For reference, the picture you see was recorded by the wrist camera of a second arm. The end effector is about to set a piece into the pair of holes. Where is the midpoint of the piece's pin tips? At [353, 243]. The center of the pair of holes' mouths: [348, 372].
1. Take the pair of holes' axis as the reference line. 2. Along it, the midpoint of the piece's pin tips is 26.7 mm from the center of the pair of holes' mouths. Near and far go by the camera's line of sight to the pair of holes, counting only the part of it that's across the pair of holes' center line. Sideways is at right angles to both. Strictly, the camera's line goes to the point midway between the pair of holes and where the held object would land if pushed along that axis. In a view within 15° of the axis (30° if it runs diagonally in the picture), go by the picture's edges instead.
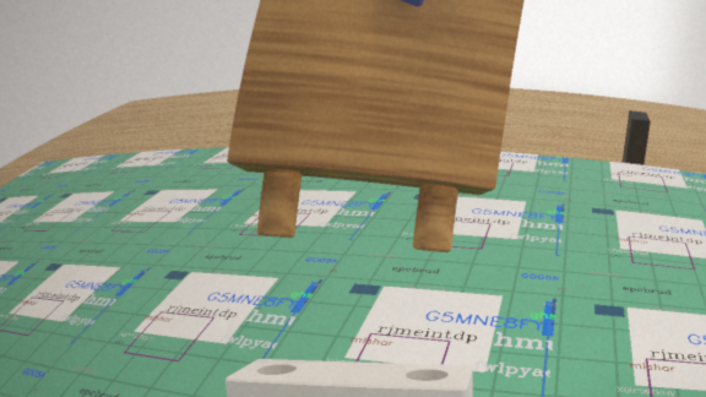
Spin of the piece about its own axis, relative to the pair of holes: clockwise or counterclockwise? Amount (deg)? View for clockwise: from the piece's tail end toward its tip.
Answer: Counterclockwise, 13.8°
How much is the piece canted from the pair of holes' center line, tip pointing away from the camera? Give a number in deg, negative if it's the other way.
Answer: -1.1
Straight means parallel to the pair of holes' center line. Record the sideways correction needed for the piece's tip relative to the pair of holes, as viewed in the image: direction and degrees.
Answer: Right, 5.8°
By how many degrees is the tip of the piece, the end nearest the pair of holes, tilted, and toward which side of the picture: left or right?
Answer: 5.8° to the left
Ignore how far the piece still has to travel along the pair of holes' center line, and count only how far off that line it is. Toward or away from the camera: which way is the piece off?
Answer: Away from the camera
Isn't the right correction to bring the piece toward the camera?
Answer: Yes
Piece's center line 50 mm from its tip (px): [389, 19]
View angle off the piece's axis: 89.0°
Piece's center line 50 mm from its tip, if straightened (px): [366, 15]
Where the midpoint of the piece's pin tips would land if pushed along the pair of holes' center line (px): [355, 367]
